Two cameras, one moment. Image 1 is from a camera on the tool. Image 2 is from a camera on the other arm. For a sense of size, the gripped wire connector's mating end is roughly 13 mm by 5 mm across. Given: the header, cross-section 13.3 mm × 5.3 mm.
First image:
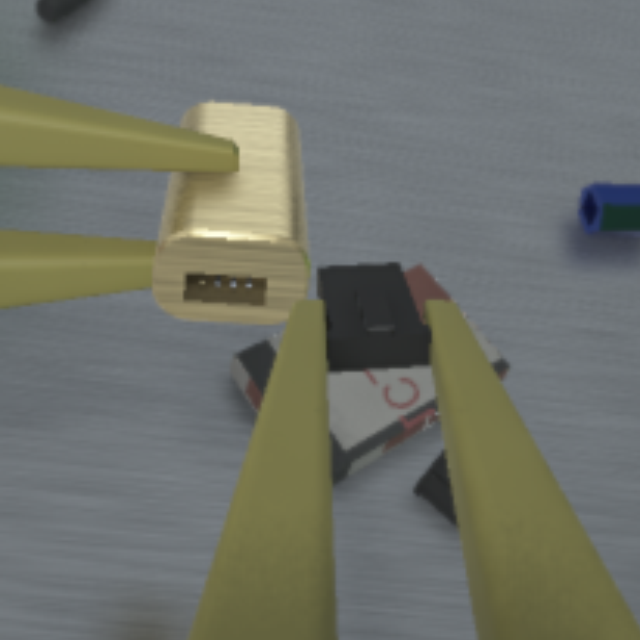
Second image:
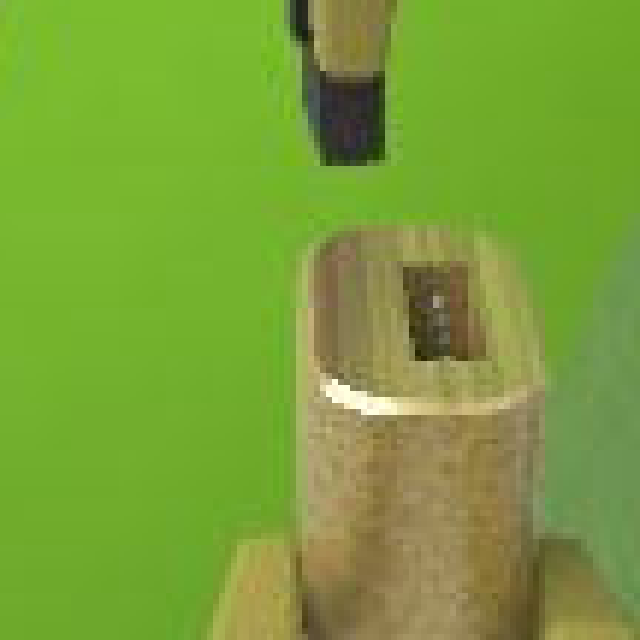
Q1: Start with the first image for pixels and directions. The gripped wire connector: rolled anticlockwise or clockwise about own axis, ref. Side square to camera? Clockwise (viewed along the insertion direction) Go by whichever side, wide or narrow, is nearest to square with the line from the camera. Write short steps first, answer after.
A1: Across its leading end, its midline runs from [317, 279] to [398, 275]
Square to the camera, that would run from [318, 289] to [397, 265]
So it's rolled about 16° clockwise
So: Clockwise

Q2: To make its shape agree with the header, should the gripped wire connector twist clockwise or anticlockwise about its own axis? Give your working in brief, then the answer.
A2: Across its leading end, its midline runs from [317, 279] to [398, 275]
Matched to the header, that would run from [317, 276] to [398, 278]
So it's rolled about 5° anticlockwise
So: Clockwise

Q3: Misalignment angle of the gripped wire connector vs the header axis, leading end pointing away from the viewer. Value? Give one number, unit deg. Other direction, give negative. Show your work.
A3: If it were straight, the gripped wire connector would be seen about 34° from end-on
It's seen about 33° from end-on
Its back end leans 34 - 33 = 1° toward the viewer, so its leading end points away from the viewer
So: +1

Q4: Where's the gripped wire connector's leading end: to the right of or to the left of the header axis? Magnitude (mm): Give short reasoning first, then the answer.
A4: Leading end at [358, 277], header at [225, 289]
Gap along the axis ≈ 4.1 mm
Pushed straight in, it lands at [355, 263]
Its miss has a component of 131.3 px to the right
Scale that way ≈ 6.19 px/mm
Offset = 131.3 / 6.19 = 21.2 mm
So: Right, 21.2 mm

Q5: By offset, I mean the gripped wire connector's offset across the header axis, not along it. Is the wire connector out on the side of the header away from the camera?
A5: No

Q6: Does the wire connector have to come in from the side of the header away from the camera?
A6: No

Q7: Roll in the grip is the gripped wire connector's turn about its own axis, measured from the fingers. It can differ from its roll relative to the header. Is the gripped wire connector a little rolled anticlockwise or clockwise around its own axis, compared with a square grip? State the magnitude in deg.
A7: 0°
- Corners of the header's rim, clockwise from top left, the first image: [185, 272], [267, 278], [264, 306], [183, 300]
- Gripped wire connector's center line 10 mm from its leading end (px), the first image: [368, 314]
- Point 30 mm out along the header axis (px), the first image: [217, 420]
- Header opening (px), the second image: [443, 311]
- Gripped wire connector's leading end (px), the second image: [342, 135]
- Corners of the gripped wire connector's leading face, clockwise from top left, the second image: [302, 108], [361, 104], [385, 164], [322, 169]
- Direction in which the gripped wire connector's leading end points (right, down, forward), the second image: [0.03, 0.94, 0.33]
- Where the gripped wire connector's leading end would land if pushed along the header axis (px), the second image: [341, 179]
